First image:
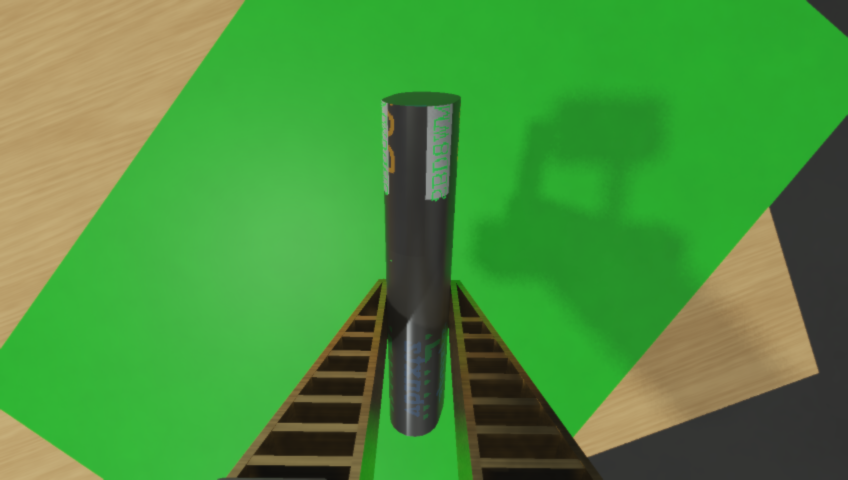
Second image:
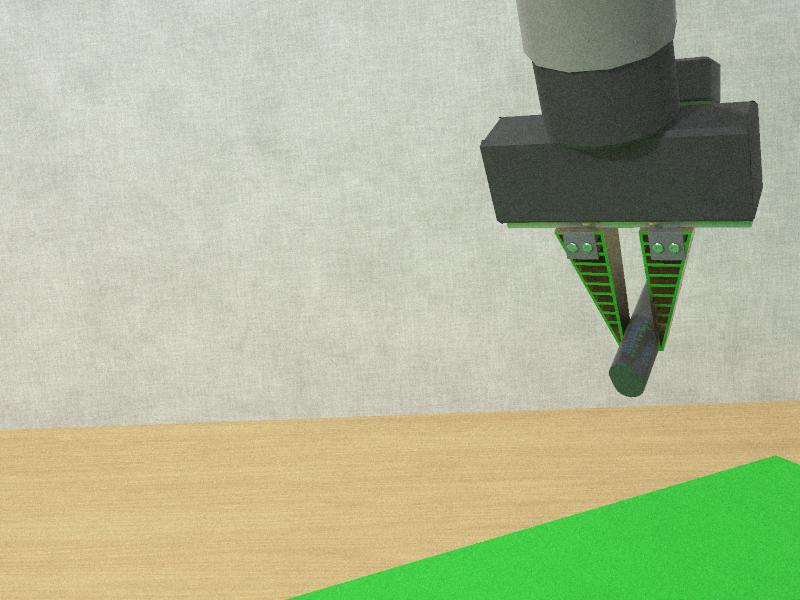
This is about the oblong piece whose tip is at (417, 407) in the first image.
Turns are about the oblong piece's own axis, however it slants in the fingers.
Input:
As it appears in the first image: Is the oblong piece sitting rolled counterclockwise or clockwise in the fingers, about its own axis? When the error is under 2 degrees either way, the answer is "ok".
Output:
clockwise
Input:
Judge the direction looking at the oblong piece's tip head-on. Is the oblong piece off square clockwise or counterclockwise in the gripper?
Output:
counterclockwise
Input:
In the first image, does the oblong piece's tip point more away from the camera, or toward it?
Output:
away
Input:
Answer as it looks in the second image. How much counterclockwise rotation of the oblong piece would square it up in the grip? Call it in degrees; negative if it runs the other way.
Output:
-16.7
